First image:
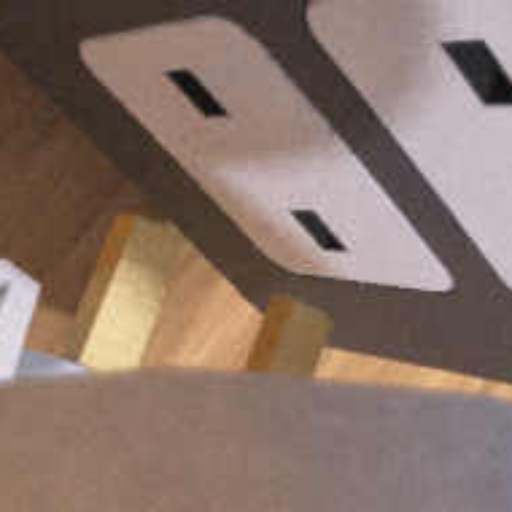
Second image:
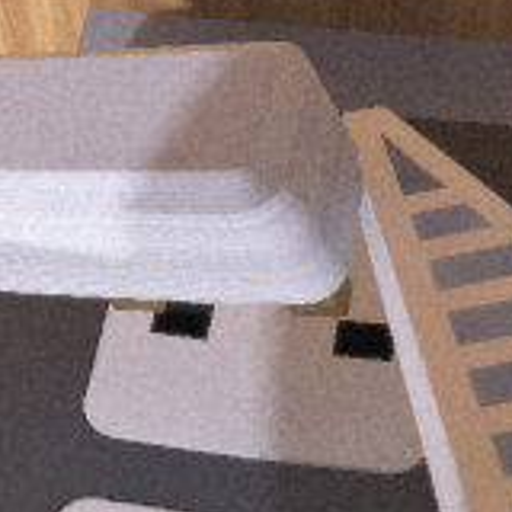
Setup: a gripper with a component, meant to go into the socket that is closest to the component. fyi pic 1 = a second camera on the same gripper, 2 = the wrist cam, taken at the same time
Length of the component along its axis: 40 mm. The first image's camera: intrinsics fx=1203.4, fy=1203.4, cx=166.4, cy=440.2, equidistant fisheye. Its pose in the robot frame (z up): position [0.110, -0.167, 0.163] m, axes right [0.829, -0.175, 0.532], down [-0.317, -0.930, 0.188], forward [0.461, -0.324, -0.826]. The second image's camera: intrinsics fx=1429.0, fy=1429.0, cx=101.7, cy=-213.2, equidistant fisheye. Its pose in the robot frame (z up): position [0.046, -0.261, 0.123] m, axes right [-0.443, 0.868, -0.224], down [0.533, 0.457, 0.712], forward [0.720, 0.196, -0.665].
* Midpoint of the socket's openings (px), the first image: (260, 164)
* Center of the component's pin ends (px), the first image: (232, 266)
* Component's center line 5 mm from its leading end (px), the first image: (215, 309)
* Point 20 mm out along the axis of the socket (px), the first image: (155, 308)
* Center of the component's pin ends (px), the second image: (232, 300)
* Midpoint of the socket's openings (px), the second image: (272, 330)
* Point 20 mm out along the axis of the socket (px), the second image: (262, 258)
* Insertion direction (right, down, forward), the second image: [0.16, 0.70, 0.70]
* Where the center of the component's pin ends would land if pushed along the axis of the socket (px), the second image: (239, 337)
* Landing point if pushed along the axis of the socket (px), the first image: (289, 187)
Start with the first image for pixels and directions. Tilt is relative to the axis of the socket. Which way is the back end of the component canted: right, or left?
It's canted right.
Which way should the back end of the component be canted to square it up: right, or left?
It should be canted left.
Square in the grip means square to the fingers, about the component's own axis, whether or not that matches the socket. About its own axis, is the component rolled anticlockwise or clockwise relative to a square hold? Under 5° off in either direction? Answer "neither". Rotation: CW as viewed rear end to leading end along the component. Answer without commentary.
Clockwise
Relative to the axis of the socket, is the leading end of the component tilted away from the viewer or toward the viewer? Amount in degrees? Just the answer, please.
8° toward
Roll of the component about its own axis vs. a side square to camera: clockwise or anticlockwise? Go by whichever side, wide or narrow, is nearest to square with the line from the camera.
Clockwise
